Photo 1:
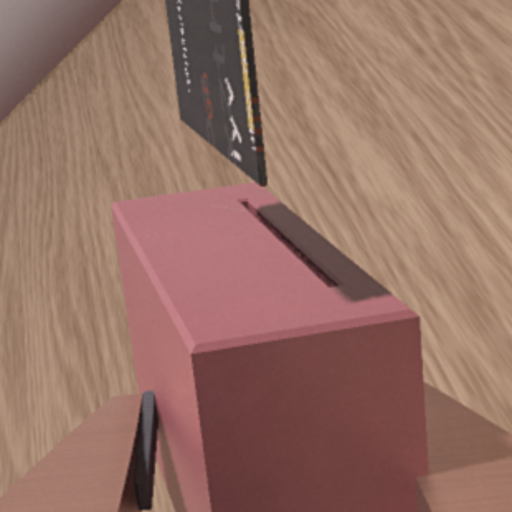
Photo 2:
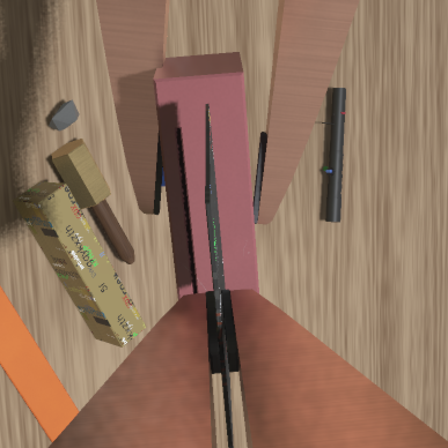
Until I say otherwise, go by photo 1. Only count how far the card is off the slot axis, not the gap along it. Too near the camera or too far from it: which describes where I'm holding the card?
Too near the camera.
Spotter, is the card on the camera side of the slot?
Yes
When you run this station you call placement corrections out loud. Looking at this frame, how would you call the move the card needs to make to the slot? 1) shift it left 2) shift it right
2
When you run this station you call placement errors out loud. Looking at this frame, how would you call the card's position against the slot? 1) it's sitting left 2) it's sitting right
1
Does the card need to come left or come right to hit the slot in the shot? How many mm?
Right, 7.2 mm
